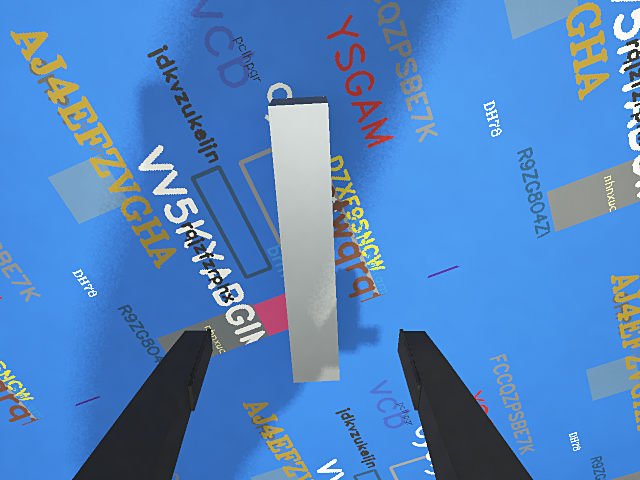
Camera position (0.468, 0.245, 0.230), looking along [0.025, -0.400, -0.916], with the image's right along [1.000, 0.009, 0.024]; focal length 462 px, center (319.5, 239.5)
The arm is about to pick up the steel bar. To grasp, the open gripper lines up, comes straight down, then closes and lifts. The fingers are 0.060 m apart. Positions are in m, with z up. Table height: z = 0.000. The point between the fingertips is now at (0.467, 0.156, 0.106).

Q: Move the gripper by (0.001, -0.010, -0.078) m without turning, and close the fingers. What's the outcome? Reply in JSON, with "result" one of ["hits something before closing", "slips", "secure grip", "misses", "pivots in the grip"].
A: {"result": "misses"}

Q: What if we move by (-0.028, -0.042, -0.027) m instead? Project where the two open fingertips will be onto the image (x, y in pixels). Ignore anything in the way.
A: (164, 386) and (311, 385)

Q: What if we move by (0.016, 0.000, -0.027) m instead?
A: (268, 296) and (427, 297)

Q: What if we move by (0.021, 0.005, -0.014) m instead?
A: (280, 304) and (453, 305)

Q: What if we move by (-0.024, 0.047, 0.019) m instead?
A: (79, 223) and (329, 225)

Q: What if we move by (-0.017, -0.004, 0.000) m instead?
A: (159, 349) and (345, 349)

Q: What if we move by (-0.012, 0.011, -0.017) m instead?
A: (182, 284) and (356, 284)

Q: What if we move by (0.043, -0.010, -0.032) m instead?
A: (340, 311) and (490, 311)

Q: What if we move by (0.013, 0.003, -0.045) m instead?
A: (265, 267) and (411, 268)
